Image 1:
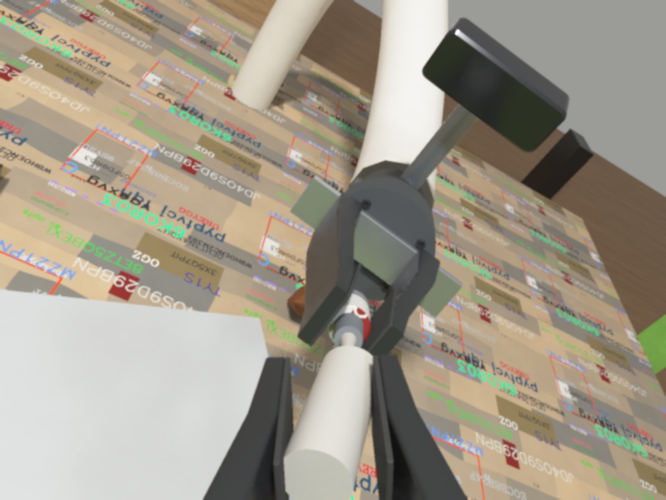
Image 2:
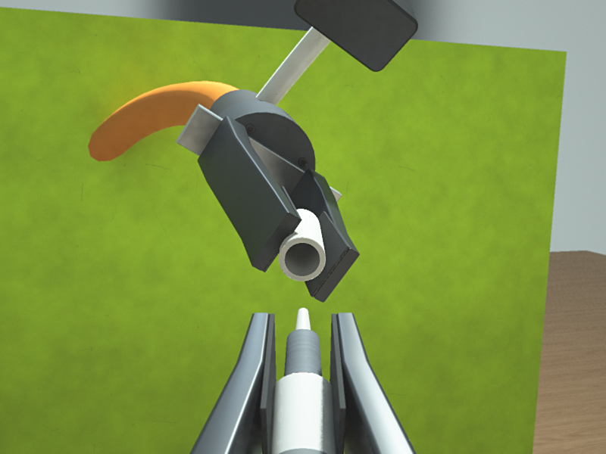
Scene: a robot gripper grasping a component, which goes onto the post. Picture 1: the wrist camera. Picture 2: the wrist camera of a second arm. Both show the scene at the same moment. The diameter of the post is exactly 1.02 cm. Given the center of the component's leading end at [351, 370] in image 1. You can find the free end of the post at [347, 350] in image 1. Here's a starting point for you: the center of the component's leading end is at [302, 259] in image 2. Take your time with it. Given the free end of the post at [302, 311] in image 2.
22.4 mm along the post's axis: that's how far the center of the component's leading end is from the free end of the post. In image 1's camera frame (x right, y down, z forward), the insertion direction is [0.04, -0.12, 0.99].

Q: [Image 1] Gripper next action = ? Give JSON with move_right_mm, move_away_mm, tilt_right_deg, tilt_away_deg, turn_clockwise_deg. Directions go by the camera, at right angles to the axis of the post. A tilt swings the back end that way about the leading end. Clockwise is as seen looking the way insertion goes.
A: {"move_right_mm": -1.2, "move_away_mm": 1.3, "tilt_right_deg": 10, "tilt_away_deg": -17, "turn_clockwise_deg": 0}
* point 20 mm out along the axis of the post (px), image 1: [346, 372]
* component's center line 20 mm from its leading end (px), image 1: [334, 421]
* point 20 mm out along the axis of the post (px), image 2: [302, 268]
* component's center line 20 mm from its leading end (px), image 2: [301, 241]
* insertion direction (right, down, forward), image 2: [0.00, 0.58, -0.81]
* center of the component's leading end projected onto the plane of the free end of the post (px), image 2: [302, 307]
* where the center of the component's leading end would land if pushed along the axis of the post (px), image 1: [351, 346]
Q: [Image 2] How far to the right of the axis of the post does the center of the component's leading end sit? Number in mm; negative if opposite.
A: -0.2
